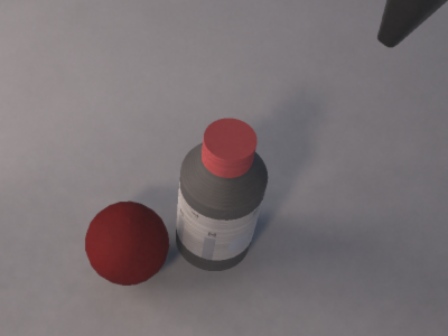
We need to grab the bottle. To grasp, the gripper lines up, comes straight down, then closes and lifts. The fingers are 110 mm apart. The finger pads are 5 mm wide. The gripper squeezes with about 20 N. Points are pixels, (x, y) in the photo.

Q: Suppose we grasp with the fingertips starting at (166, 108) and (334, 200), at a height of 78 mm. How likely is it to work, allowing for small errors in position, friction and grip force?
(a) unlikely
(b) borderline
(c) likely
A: a
